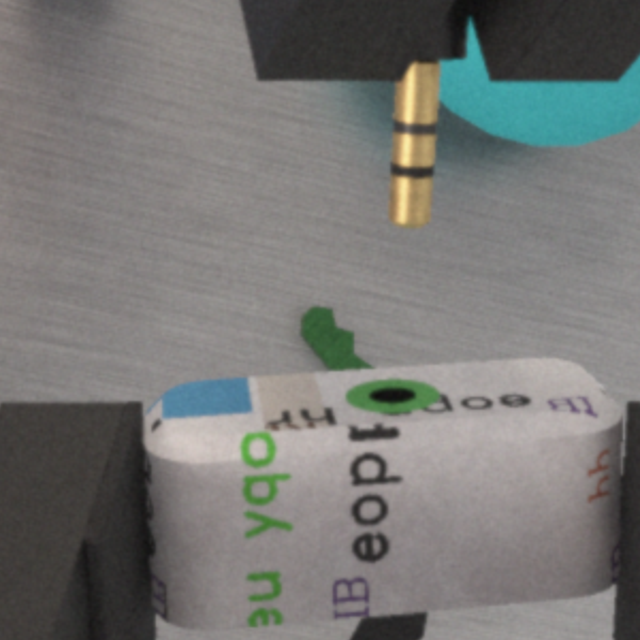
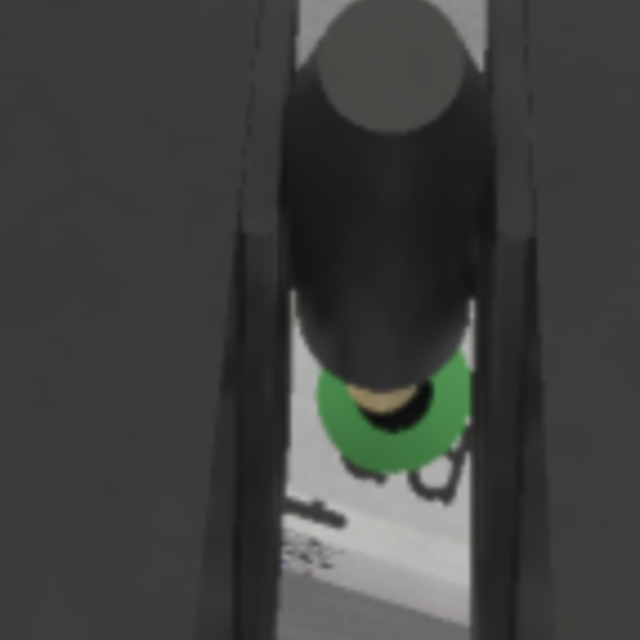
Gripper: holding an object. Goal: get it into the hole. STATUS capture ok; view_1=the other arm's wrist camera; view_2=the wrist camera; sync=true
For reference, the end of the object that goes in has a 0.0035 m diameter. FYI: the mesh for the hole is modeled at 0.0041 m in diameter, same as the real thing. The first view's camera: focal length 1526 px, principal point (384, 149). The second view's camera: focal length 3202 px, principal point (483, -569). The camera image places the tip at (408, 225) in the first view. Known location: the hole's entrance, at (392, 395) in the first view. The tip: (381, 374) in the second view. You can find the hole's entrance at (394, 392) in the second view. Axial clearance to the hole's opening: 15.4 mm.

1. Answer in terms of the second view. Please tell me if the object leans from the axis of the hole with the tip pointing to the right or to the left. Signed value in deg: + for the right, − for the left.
-5

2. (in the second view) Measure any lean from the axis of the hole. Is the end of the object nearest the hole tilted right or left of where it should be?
left

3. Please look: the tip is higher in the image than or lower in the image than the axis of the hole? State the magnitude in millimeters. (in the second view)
Lower, 2.6 mm

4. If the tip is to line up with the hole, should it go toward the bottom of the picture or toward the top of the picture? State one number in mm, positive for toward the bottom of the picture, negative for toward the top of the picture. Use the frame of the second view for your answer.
-2.6

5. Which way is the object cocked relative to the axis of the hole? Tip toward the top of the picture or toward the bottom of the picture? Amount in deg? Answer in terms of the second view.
0 degrees

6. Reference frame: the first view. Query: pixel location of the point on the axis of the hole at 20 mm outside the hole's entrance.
(387, 165)

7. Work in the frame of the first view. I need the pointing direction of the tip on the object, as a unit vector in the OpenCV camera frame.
[-0.06, 0.98, 0.16]

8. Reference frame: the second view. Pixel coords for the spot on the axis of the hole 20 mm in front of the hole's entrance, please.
(361, 295)

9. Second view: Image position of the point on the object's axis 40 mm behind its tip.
(389, 126)

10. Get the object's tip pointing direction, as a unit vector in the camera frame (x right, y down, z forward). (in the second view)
[-0.03, 0.48, 0.88]

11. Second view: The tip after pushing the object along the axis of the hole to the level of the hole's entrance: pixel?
(405, 443)

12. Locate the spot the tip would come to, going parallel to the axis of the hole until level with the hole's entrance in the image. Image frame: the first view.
(412, 404)
